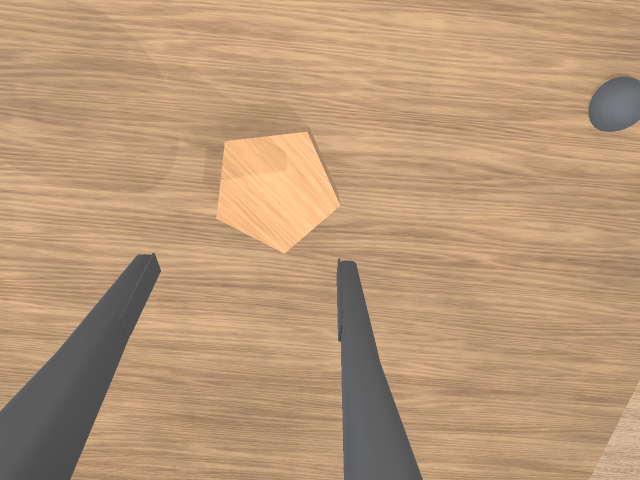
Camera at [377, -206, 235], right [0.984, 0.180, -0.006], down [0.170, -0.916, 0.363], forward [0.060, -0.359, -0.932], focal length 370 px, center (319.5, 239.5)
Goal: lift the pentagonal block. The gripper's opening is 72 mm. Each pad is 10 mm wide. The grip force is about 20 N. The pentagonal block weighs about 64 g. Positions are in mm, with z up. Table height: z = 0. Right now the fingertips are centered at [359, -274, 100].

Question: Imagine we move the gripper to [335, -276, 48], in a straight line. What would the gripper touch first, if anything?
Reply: Nothing

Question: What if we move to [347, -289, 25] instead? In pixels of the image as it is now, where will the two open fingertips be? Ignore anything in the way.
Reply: [188, 228] and [307, 232]
